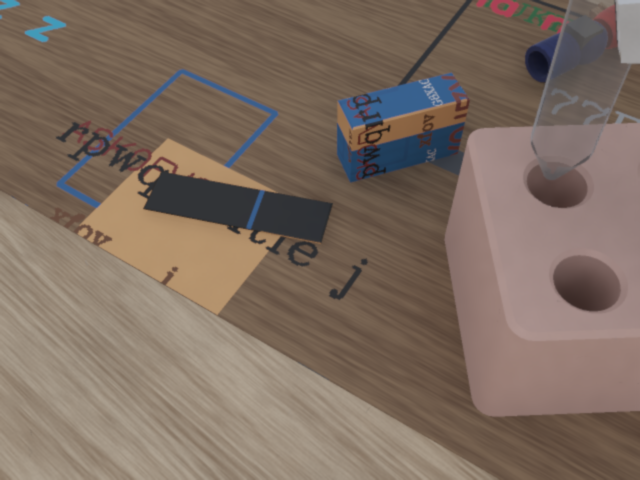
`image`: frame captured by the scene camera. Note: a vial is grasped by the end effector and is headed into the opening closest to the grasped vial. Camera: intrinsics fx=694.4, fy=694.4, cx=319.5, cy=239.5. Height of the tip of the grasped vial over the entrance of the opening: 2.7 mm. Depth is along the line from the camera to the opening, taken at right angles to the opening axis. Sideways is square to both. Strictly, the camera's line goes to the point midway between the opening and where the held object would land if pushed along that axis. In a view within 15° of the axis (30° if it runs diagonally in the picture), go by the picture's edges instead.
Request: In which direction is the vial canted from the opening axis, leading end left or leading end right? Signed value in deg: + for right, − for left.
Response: 1

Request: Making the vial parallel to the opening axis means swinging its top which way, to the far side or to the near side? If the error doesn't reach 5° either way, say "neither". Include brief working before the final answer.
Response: If it were straight, the vial would be seen about 44° from end-on
It's seen about 37° from end-on
Its top leans 44 - 37 = 7° to the near side, so its leading end points to the far side
Final answer: Far side

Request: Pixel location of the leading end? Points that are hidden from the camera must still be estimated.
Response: [551, 174]

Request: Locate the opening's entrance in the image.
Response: [558, 181]

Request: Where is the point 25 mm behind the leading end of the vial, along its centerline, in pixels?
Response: [571, 115]

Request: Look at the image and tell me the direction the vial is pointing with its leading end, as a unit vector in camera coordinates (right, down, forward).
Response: [0.08, 0.50, 0.86]

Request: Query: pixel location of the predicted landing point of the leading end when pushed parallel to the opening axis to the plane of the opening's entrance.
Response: [548, 180]

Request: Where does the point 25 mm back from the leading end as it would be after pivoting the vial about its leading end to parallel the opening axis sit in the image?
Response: [577, 108]
